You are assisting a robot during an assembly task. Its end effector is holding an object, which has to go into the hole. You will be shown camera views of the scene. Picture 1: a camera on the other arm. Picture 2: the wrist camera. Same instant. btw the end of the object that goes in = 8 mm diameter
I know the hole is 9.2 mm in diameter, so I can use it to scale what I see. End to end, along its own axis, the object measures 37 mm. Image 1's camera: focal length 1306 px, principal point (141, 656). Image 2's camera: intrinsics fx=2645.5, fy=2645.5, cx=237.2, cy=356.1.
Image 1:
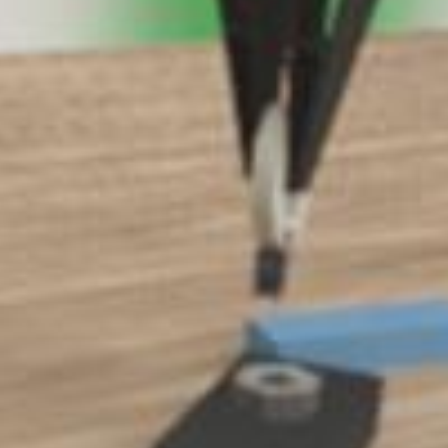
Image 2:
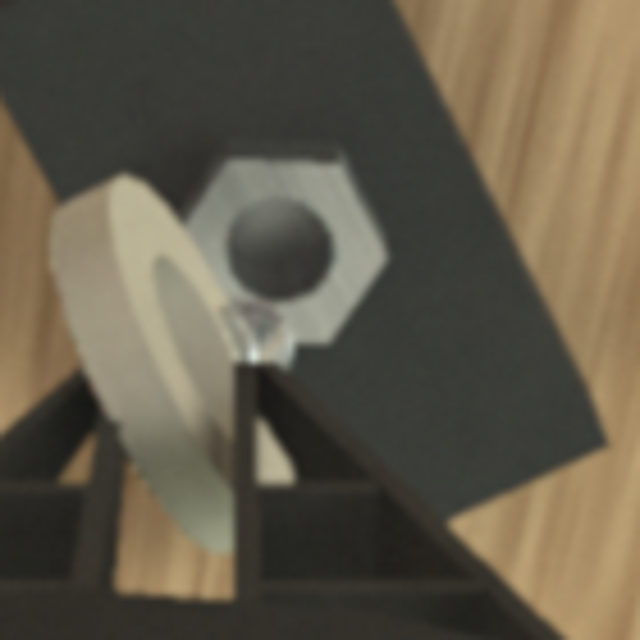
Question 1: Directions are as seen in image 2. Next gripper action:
Swing the object's rear end 12 degrees right and 17 degrees away from the camera, pivoting on its leading end. Move the object 3 mm right and 2 mm towards the camera. Then slide it straight in.
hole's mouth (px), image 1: (277, 378)
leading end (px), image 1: (266, 300)
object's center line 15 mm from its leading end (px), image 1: (276, 223)
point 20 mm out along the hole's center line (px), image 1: (286, 284)
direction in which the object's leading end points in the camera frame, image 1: [-0.11, 0.97, 0.22]
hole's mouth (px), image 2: (278, 252)
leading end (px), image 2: (246, 346)
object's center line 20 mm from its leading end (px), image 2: (186, 361)
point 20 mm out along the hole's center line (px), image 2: (282, 333)
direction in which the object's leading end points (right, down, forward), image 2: [0.22, -0.06, 0.97]
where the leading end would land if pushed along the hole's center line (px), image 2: (246, 279)
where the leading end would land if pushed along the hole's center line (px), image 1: (259, 376)
